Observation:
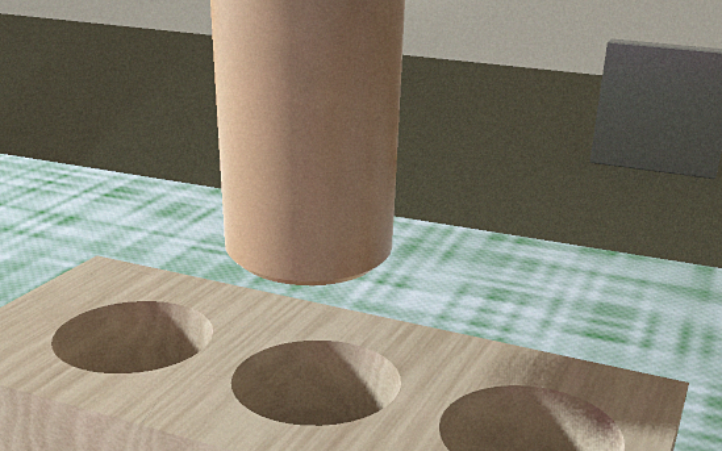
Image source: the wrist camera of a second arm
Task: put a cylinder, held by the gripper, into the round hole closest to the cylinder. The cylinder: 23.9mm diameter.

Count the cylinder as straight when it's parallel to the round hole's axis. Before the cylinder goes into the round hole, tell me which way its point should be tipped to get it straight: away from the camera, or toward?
Toward
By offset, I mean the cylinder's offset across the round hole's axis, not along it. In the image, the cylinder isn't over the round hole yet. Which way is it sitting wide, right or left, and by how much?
Left, 0.8 mm
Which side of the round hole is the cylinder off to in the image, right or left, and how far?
Left, 0.8 mm
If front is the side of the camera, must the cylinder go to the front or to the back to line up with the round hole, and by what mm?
To the front, 3.9 mm.
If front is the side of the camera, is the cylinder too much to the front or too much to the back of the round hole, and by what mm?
Too much to the back, 3.9 mm.
